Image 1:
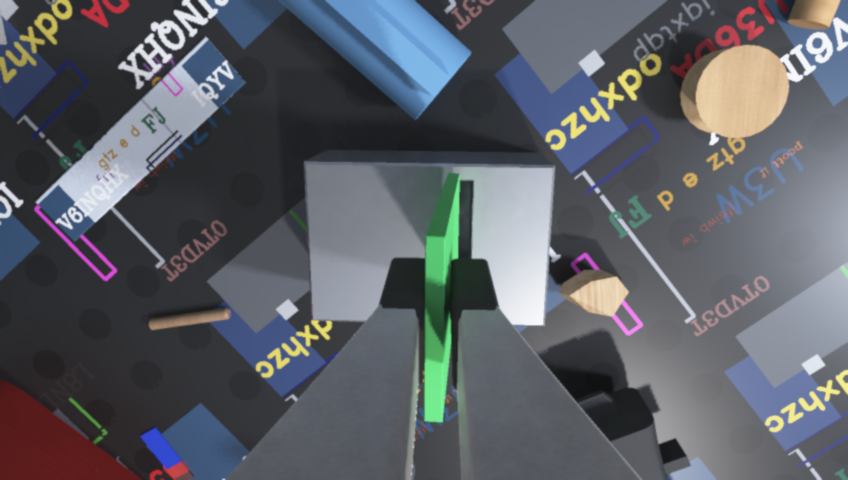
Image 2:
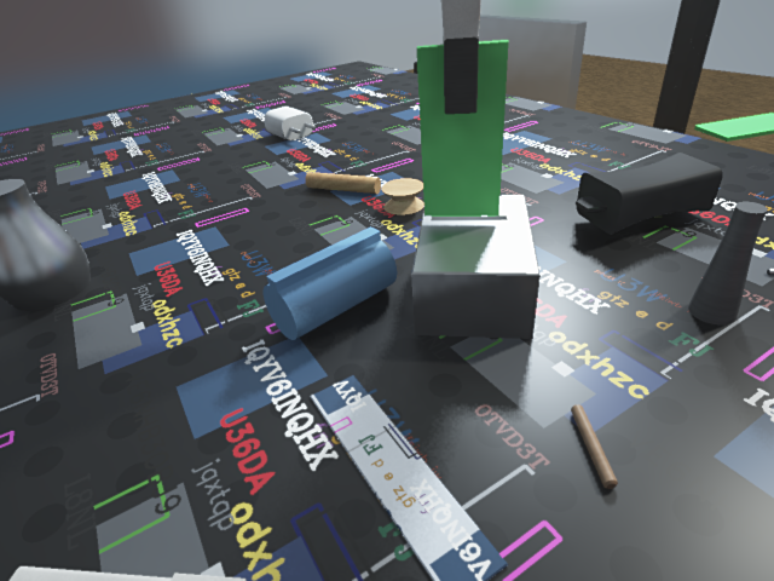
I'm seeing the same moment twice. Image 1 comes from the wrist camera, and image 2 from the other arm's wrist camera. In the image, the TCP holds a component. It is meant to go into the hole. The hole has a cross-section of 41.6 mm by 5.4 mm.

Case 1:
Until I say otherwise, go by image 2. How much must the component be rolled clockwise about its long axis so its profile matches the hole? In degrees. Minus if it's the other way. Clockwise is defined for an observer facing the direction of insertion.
0

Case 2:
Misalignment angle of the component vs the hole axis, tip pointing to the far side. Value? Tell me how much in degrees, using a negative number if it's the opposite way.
2

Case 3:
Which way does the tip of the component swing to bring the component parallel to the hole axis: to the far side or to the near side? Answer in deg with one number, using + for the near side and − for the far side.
2

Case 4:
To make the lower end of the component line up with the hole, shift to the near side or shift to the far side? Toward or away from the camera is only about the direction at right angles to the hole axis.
far side

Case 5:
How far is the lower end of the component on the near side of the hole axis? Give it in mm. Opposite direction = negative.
4.0
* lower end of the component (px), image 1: [452, 231]
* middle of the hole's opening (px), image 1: [463, 239]
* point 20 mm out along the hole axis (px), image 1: [465, 255]
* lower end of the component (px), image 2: [461, 214]
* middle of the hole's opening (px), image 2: [468, 218]
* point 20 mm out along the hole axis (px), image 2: [469, 184]
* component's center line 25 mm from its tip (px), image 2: [461, 171]
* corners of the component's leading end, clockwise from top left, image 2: [425, 213], [498, 212], [499, 215], [424, 216]
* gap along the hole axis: 4.4 mm
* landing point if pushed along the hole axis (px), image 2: [461, 221]
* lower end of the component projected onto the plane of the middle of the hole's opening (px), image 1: [452, 228]

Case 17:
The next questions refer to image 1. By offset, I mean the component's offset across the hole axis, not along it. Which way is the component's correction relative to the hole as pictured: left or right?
Right

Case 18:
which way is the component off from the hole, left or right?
left
